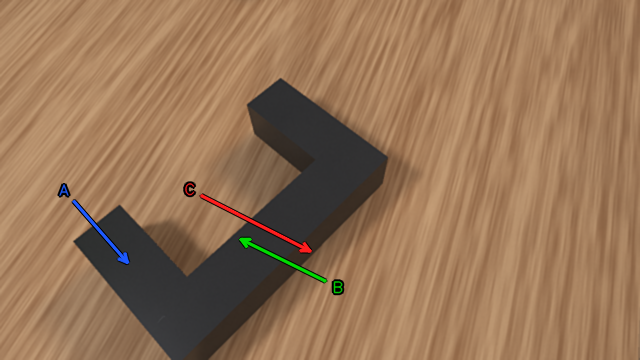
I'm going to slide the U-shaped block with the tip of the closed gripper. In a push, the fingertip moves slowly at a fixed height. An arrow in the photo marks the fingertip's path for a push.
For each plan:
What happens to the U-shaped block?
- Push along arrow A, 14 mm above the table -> It slides, and turns counterclockwise by about 15° (seen from above).
